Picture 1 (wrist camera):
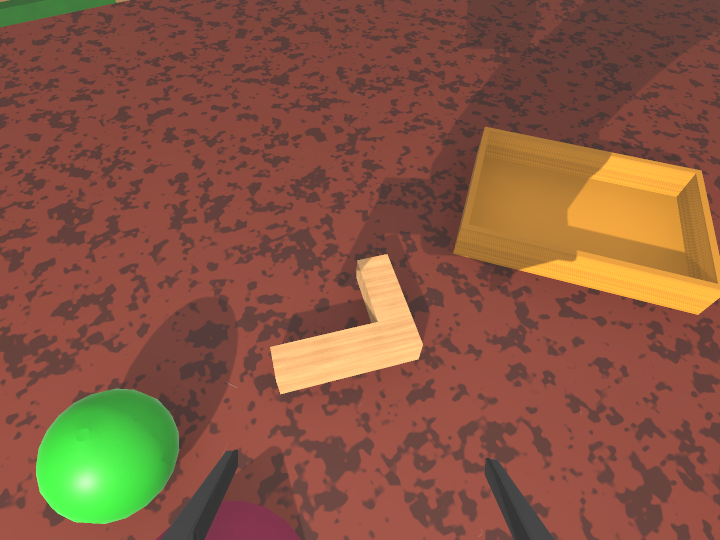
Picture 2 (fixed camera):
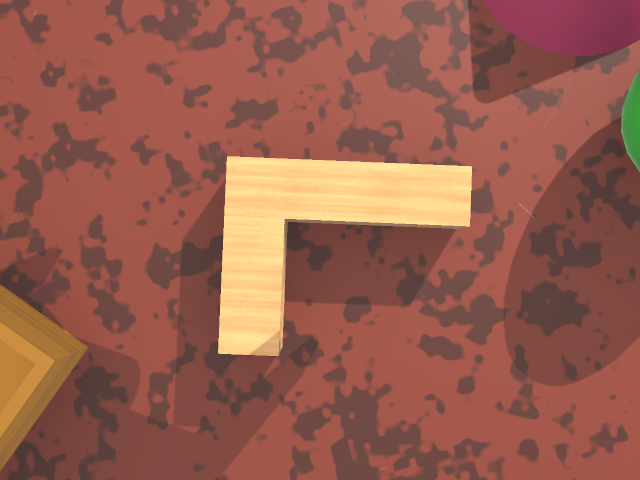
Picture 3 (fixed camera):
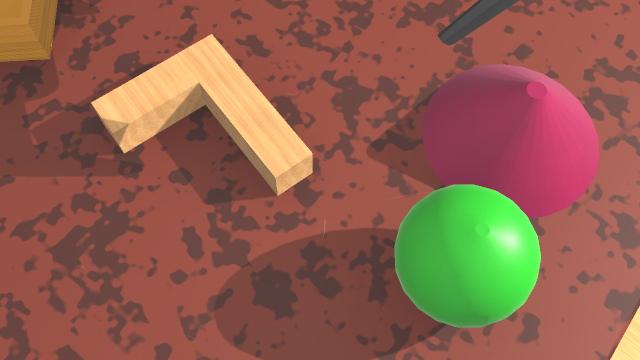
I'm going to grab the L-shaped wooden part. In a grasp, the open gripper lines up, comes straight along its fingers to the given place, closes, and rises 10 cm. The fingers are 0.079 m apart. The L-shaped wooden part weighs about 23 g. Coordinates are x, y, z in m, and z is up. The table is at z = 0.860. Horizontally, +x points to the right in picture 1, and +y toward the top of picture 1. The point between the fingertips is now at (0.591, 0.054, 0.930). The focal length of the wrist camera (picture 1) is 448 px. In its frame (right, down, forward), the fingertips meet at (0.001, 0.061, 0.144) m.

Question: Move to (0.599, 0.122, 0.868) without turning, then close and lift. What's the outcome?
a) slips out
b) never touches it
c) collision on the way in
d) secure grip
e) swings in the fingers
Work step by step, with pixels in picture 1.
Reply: Open fingertips: (297, 348) and (448, 353)
Their height above the table: 0.008 m
Way in: a finger hits the L-shaped wooden part at (291, 363).
Answer: c
